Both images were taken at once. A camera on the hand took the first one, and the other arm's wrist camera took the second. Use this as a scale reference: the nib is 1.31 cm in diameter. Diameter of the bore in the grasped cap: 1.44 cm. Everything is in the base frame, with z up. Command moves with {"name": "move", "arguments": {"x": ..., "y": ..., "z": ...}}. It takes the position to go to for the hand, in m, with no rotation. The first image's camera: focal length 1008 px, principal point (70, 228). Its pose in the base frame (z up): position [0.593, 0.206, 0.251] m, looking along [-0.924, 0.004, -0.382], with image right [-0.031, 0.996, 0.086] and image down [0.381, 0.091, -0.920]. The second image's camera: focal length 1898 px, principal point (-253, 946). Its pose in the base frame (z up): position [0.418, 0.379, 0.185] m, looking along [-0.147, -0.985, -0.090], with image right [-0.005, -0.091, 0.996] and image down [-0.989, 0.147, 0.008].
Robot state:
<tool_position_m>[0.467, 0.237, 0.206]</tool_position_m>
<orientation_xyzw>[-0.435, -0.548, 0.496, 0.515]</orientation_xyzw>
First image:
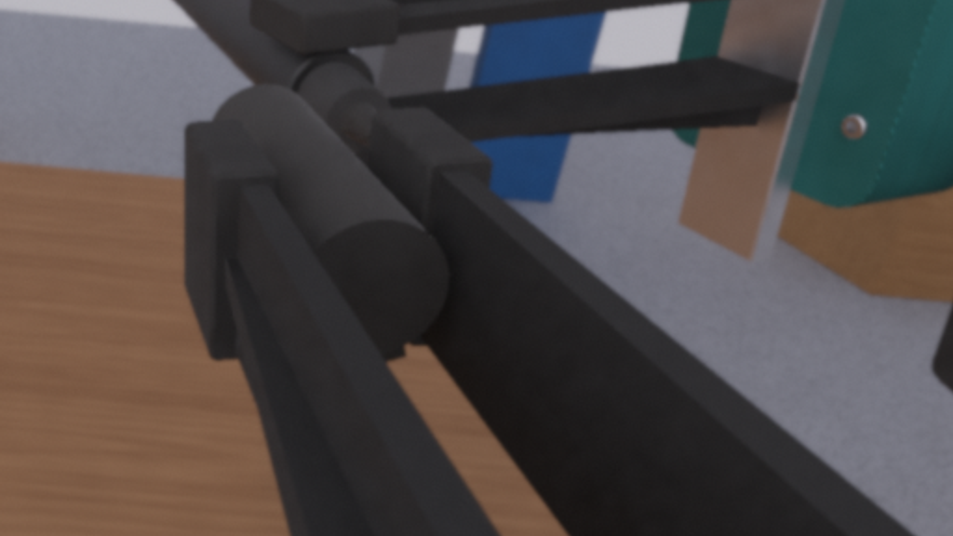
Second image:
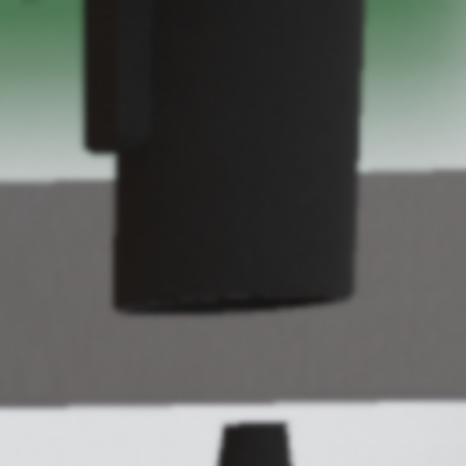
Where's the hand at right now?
[0.467, 0.237, 0.206]

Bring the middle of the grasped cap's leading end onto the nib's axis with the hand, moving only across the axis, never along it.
{"name": "move", "arguments": {"x": 0.463, "y": 0.260, "z": 0.204}}

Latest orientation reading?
[-0.435, -0.548, 0.496, 0.515]
